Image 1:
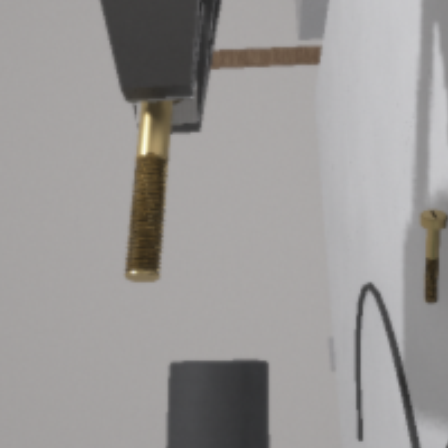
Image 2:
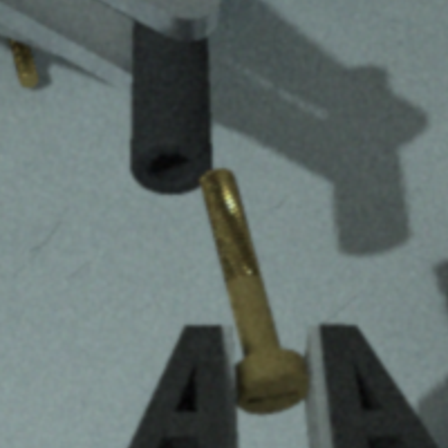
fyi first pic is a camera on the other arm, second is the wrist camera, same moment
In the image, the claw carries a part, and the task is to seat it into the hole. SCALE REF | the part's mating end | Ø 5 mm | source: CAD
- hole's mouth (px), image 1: [219, 361]
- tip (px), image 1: [142, 277]
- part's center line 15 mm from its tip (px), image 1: [150, 179]
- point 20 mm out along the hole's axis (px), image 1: [221, 206]
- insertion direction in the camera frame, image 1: [0.02, 0.96, -0.29]
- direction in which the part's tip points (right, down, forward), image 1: [0.01, 0.89, -0.45]
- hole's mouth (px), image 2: [171, 170]
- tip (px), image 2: [217, 179]
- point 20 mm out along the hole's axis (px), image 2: [172, 277]
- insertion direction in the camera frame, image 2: [-0.02, -0.82, 0.58]
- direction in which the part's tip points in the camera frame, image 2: [-0.19, -0.81, 0.55]
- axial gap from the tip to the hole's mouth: 11.4 mm
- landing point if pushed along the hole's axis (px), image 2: [214, 118]
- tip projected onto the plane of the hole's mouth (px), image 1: [138, 363]

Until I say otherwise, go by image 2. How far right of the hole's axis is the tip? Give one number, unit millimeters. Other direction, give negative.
6.5

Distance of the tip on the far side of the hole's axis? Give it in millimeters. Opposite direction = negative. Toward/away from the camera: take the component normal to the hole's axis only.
-10.8

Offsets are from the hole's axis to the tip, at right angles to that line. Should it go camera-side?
No.

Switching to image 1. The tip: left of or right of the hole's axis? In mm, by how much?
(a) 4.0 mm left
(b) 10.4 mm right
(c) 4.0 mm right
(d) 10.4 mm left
d

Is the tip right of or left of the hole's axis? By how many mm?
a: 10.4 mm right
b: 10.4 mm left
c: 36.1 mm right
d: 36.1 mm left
b

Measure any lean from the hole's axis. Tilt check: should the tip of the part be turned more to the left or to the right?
right

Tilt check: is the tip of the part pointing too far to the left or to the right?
left
